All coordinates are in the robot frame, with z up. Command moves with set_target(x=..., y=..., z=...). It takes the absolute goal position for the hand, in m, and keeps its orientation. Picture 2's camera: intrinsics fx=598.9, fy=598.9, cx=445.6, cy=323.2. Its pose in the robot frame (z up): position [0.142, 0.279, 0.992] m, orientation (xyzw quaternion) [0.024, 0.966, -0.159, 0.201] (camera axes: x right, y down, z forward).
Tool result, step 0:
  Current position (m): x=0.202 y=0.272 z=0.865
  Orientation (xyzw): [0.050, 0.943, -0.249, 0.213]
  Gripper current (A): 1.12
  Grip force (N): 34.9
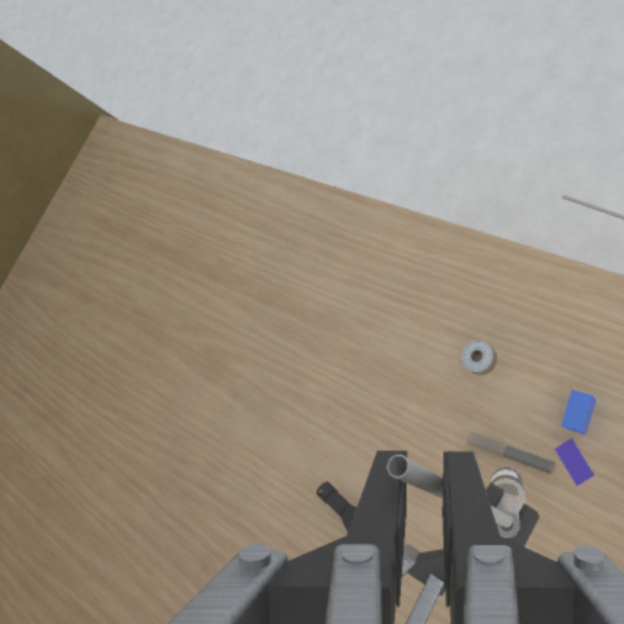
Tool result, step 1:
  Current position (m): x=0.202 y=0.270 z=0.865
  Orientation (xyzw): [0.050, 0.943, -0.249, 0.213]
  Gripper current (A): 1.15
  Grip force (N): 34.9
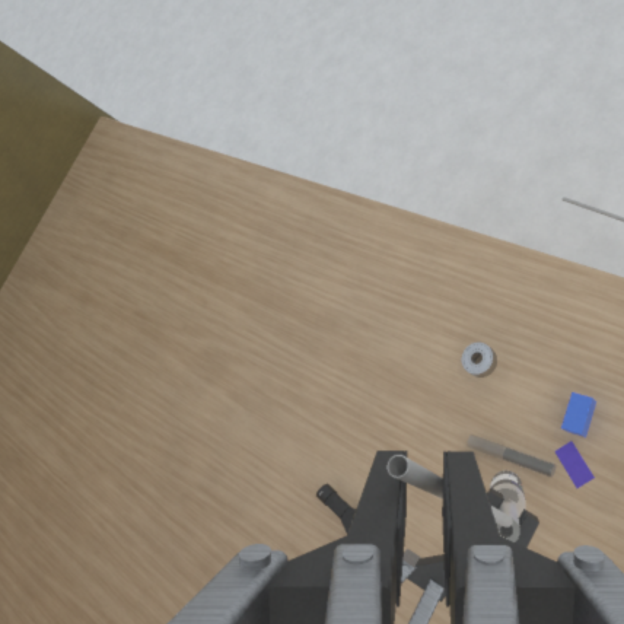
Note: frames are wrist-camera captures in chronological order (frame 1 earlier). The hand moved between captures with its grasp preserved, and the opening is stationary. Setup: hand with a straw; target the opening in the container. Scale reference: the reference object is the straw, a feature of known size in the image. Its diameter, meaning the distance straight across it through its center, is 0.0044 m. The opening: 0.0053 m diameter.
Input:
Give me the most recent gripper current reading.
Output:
1.15 A
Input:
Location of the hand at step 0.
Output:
x=0.202 y=0.272 z=0.865
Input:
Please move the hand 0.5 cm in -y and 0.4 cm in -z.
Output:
set_target(x=0.202, y=0.265, z=0.861)
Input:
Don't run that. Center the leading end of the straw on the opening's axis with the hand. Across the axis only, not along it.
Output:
set_target(x=0.202, y=0.275, z=0.864)
